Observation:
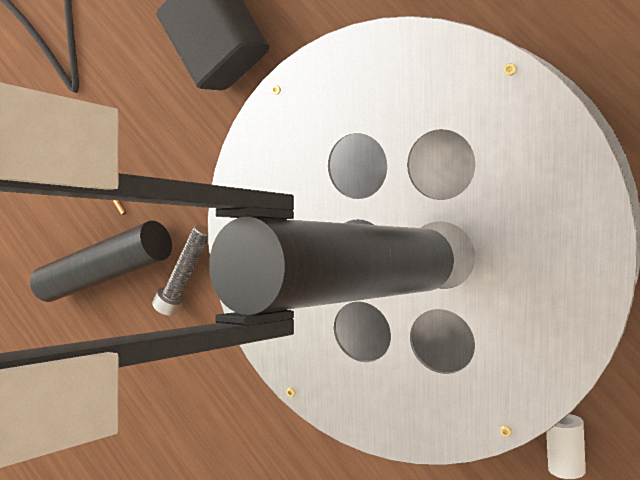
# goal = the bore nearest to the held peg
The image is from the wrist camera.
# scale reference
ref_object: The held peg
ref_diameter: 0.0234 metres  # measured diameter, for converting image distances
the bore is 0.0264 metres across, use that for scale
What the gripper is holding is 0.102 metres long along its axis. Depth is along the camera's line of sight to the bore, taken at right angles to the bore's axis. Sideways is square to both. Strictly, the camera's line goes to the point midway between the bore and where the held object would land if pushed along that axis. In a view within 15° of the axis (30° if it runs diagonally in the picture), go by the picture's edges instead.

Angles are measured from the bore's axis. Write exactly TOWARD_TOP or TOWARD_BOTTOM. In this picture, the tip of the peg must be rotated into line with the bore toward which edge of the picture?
TOWARD_TOP
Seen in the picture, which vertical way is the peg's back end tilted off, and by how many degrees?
Up, 11°
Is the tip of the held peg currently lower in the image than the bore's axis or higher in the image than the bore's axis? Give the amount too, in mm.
higher, 2 mm
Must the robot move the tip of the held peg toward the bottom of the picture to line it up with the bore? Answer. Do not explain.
yes
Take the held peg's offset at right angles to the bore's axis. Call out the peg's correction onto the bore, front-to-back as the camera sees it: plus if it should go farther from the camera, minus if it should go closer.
-2 mm
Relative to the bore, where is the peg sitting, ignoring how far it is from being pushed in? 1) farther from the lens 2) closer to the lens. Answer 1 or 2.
1
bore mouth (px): (441, 255)
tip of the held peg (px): (423, 259)
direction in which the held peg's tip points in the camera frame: [0.56, 0.00, 0.83]
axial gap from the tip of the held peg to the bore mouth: 11 mm
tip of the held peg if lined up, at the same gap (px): (431, 260)
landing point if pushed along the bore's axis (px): (433, 254)
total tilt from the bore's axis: 11°
